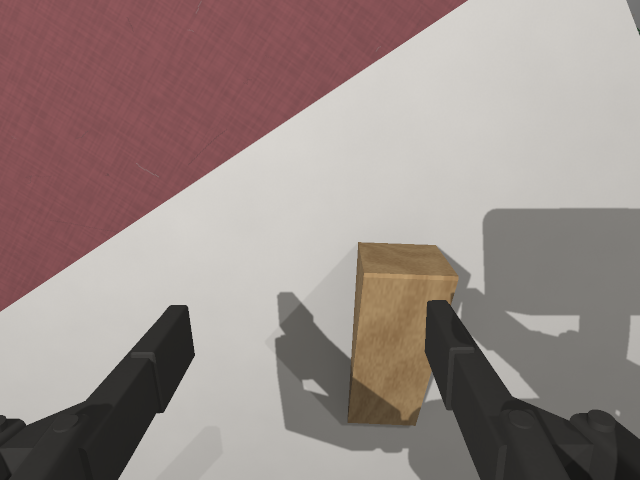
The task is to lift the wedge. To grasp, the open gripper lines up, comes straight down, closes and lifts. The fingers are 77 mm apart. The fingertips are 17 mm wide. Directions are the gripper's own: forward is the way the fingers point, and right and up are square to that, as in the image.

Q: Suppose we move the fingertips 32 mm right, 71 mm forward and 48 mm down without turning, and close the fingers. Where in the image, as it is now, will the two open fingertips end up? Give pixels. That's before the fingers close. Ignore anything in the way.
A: [307, 342] and [455, 340]

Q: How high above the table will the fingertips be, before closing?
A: 11 mm

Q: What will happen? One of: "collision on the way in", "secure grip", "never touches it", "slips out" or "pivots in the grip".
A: secure grip

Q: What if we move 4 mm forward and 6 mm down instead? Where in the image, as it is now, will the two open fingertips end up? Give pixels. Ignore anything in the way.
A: [197, 340] and [422, 336]

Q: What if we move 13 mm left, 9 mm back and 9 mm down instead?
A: [146, 372] and [388, 368]

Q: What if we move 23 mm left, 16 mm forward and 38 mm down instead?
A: [159, 396] and [353, 394]

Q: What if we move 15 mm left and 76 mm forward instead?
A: [210, 254] and [363, 251]
